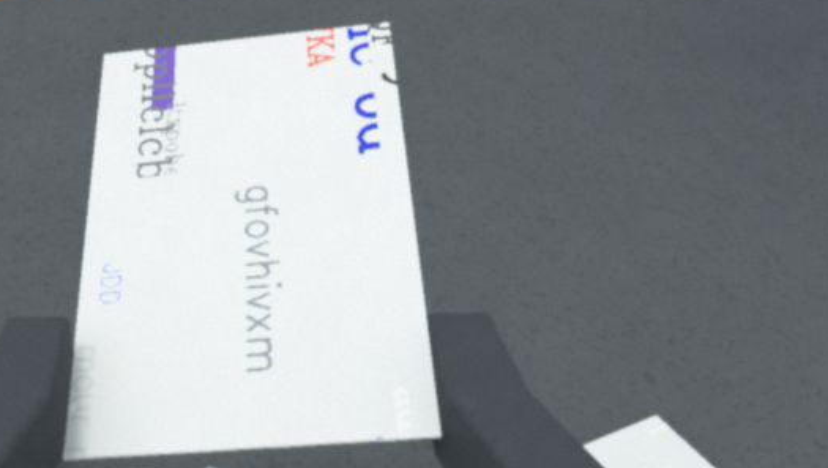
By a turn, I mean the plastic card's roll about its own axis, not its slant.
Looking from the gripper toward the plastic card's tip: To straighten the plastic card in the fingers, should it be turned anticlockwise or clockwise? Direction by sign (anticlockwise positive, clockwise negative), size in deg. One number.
-6.9
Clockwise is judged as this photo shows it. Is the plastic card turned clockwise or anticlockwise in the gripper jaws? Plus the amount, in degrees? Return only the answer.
6.9° anticlockwise
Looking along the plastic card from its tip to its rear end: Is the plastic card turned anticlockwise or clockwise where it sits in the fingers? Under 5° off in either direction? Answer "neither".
clockwise
